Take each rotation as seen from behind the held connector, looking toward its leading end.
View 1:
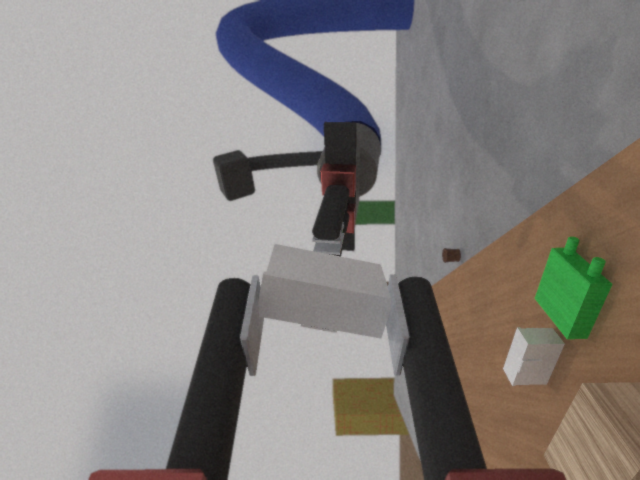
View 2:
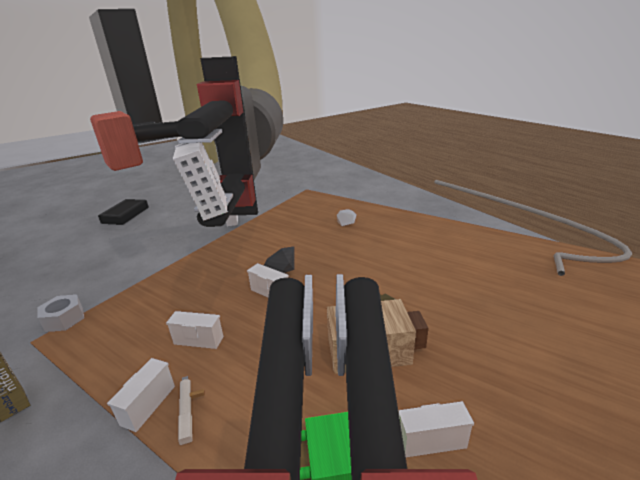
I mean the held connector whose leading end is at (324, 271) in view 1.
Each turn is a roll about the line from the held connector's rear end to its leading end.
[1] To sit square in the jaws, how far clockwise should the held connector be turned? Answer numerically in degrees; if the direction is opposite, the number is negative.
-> -13
